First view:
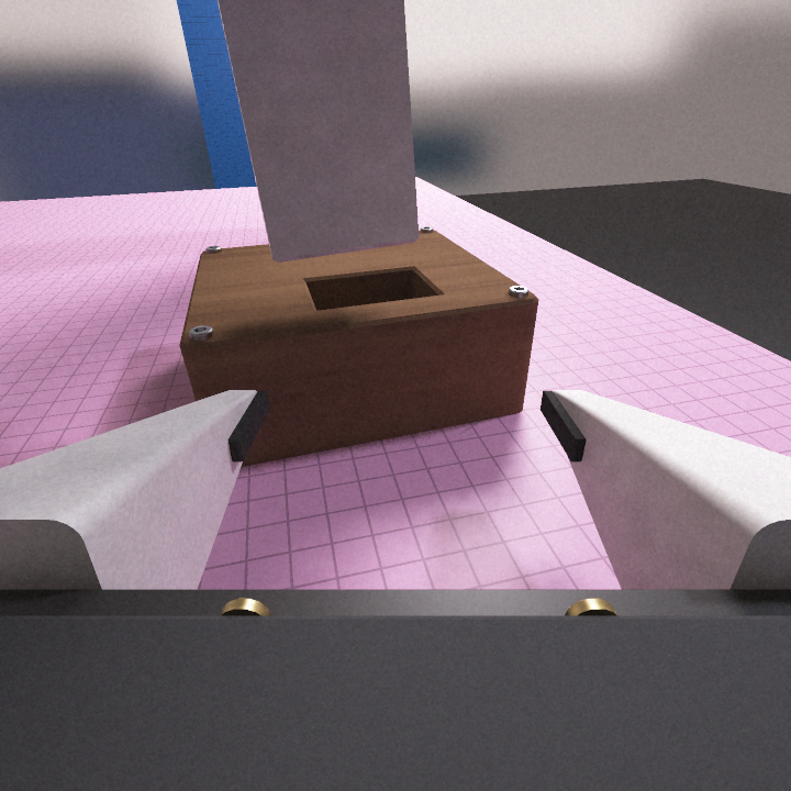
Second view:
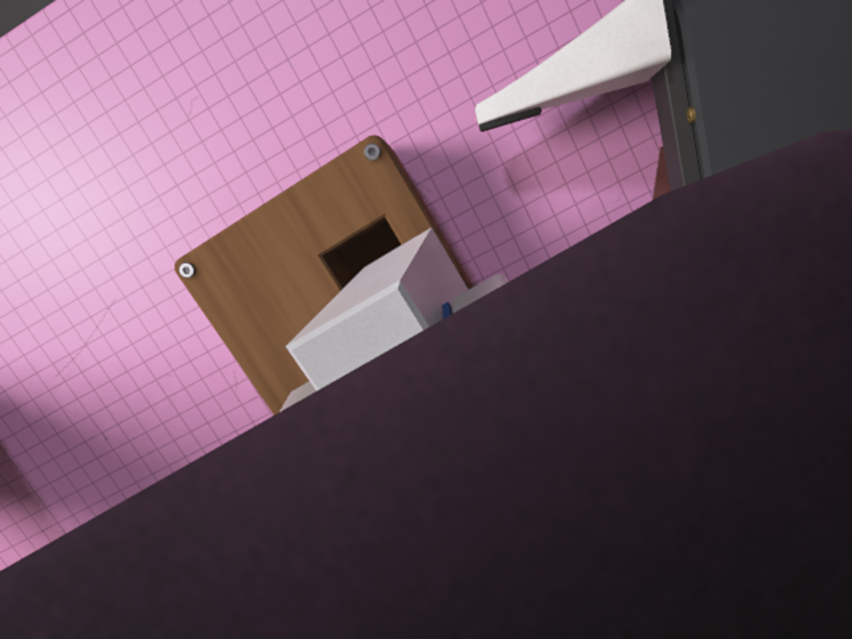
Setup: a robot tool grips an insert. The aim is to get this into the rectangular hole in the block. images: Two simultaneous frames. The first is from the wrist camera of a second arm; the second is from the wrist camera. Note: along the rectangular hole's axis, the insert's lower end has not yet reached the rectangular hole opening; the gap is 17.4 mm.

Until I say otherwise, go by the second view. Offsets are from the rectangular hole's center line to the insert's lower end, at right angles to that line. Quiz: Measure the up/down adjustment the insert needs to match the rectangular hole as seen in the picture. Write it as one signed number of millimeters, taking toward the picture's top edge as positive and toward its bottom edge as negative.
+1.8 mm
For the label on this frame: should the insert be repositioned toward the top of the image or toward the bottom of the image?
Top
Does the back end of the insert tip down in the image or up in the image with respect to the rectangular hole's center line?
Down
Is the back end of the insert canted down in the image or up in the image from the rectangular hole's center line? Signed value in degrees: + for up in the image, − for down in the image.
-5
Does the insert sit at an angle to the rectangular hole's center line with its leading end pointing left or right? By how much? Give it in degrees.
Right, 3°
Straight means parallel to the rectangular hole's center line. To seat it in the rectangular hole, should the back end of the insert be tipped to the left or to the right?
right
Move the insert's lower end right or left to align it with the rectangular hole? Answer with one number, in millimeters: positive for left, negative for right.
17.8
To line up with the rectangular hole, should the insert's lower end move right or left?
Left
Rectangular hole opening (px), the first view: [369, 286]
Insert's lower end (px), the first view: [339, 244]
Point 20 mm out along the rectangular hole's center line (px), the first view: [366, 219]
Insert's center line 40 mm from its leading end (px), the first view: [313, 60]
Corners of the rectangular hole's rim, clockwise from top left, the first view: [305, 279], [412, 267], [441, 293], [317, 309]
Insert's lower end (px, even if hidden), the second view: [425, 292]
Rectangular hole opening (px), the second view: [379, 280]
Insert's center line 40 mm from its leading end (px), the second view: [413, 328]
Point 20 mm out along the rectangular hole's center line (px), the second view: [372, 288]
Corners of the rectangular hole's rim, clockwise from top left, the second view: [321, 255], [384, 216], [436, 303], [374, 340]
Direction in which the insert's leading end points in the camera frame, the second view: [0.08, -0.30, 0.95]
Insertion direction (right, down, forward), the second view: [0.03, -0.22, 0.98]
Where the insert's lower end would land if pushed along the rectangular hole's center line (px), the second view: [427, 285]
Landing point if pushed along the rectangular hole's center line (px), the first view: [344, 306]
